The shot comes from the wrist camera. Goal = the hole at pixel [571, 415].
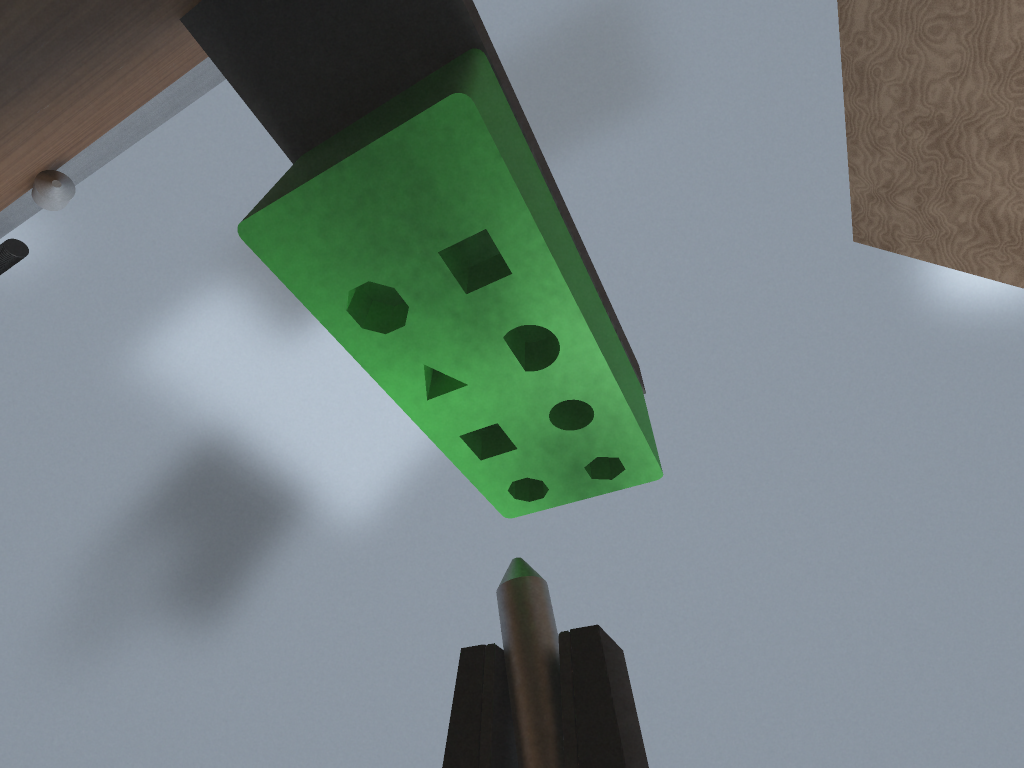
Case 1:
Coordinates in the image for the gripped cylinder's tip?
[517, 560]

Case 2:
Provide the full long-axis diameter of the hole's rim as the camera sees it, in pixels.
45 px

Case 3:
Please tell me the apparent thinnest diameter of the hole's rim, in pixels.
31 px

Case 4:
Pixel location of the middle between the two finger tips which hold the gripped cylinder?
[541, 649]

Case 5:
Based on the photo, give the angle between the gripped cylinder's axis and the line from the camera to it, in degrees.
62 deg

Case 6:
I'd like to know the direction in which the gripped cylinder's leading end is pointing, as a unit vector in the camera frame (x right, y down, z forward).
[-0.14, -0.66, 0.74]

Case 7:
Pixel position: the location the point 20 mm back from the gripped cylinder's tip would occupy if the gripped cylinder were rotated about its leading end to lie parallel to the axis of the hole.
[516, 662]

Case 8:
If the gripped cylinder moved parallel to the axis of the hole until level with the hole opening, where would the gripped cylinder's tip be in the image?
[518, 430]

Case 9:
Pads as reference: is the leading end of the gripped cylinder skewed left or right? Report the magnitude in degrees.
Left, 9 deg

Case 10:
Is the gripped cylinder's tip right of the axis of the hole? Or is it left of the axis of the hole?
Left

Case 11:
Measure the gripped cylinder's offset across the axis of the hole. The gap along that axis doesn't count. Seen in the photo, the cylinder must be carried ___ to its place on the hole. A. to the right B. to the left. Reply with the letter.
A

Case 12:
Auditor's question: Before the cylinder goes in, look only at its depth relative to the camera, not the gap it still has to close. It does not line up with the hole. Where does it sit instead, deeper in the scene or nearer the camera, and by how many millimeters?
Deeper in the scene, 5.2 mm

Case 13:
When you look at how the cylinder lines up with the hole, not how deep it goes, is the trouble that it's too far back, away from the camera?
Yes

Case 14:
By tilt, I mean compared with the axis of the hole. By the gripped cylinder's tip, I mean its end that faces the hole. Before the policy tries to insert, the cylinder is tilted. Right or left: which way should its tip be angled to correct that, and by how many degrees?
Right, 10 degrees

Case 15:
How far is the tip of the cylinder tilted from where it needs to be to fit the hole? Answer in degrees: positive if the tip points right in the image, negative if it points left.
-10°

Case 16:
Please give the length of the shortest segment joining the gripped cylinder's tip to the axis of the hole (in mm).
14.9 mm
